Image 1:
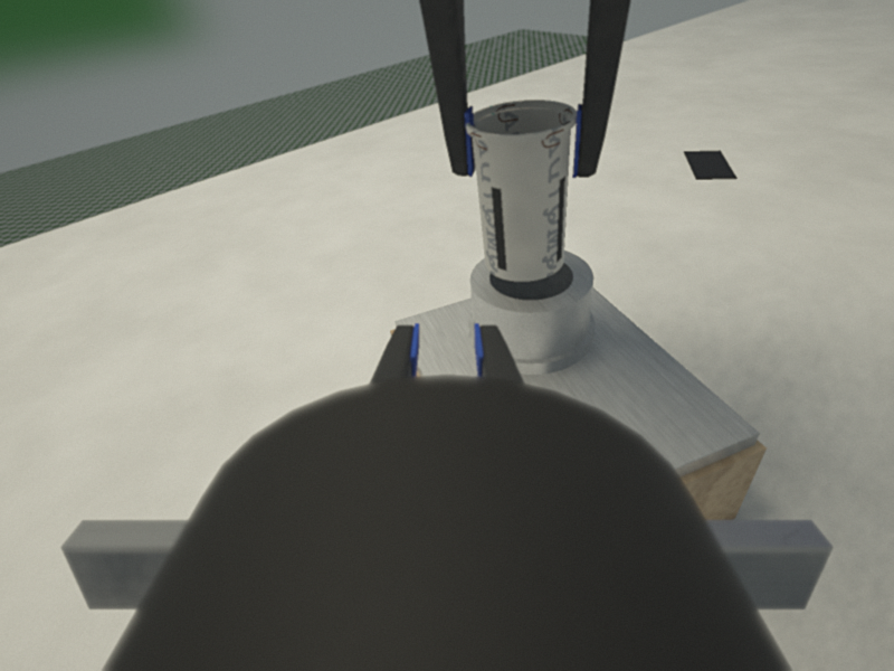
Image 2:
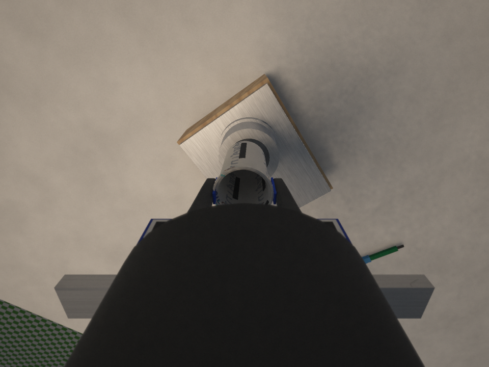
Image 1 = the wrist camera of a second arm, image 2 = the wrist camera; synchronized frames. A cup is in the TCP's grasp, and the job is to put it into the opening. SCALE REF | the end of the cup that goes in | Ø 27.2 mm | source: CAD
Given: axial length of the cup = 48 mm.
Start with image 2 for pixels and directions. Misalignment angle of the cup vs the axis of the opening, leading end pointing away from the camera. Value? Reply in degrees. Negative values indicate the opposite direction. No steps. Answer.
0

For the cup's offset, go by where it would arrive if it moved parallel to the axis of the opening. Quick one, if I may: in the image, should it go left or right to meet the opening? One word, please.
right

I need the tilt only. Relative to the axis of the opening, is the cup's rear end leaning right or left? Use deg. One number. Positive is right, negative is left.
-1

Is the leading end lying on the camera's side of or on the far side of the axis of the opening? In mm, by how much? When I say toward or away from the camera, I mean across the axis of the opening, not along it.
1.3 mm to the camera's side

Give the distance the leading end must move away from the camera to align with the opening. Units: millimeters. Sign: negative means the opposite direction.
1.3
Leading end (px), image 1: (524, 259)
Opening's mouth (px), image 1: (530, 276)
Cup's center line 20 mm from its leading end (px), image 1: (522, 206)
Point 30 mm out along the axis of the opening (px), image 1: (531, 196)
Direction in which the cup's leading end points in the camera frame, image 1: [0.11, 0.77, 0.63]
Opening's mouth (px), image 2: (248, 158)
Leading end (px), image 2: (245, 160)
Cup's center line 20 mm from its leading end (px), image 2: (244, 172)
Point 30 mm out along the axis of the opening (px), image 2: (249, 176)
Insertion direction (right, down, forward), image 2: [0.01, -0.45, 0.89]
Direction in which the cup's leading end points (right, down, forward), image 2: [0.03, -0.45, 0.89]
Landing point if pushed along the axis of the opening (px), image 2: (245, 157)
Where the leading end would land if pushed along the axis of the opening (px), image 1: (524, 273)
